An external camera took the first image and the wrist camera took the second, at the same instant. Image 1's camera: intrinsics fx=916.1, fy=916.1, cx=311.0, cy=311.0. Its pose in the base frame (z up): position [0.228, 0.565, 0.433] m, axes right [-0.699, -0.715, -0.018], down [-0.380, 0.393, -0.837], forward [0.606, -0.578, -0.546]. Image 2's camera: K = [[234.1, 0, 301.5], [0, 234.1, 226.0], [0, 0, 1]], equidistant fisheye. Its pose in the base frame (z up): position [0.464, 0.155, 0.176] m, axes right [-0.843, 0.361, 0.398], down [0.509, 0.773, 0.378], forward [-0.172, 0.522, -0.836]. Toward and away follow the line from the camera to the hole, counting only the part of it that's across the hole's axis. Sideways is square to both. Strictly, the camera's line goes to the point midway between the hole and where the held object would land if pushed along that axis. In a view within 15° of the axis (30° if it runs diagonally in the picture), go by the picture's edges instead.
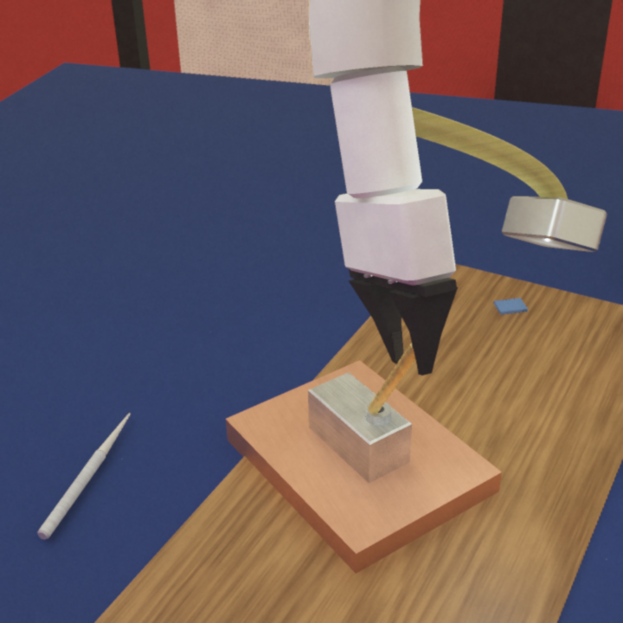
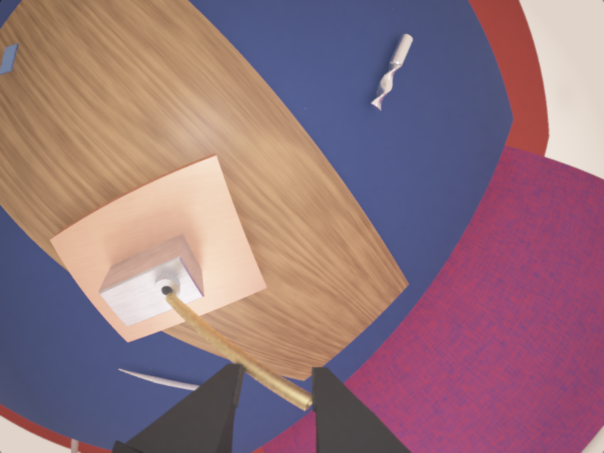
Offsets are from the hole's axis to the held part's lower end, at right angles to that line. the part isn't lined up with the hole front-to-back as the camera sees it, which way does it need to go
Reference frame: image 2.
forward, toward the camera
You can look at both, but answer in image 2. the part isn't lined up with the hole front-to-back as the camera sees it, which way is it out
back, away from the camera
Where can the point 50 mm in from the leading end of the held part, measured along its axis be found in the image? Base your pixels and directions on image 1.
(393, 379)
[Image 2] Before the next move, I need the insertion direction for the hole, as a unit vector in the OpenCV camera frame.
[-0.40, -0.38, 0.84]
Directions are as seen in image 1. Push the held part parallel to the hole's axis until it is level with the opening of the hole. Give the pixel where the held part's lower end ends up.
(373, 411)
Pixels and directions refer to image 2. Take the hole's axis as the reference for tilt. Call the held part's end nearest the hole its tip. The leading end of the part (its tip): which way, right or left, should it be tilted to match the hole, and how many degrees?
Right, 29°
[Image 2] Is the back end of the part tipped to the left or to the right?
right
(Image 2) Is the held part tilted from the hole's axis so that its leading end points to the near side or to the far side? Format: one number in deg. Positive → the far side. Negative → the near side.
14
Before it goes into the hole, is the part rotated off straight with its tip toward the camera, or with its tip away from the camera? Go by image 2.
It's rotated with its tip away from the camera.
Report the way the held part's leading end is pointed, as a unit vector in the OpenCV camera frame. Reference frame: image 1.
[-0.18, 0.44, 0.88]
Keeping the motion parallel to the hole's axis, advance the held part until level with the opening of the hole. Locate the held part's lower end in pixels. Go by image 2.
(170, 295)
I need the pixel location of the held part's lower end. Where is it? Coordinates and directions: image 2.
(170, 297)
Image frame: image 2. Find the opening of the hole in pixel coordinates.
(167, 290)
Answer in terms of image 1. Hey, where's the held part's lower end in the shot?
(373, 409)
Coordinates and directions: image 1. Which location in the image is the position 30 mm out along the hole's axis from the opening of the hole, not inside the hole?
(379, 371)
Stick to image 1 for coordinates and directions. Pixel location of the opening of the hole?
(378, 408)
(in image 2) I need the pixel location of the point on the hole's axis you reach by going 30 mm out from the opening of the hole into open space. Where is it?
(164, 326)
